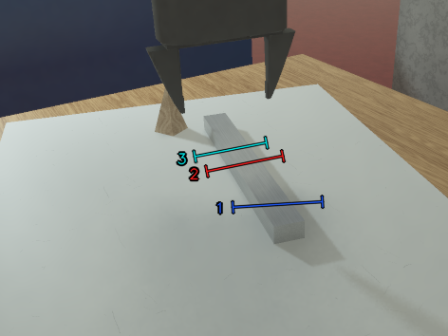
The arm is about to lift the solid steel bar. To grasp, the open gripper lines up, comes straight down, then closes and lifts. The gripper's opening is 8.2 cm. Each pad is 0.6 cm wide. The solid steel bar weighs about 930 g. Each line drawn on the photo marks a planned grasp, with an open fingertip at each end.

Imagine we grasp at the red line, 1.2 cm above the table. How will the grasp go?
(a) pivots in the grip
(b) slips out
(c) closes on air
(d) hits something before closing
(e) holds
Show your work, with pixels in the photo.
Open fingertips: (206, 171) and (282, 155)
Way in: clear.
The fingers overlap it by 0.5 cm from their tips.
Width at the pads: 2.7 cm
Once gripped, the pads press on it head-on.
Weight: about 930 g
Center of mass: (245, 166), 0.1 cm horizontally from the middle of where it's gripped
The pads can hold that.
Answer: e
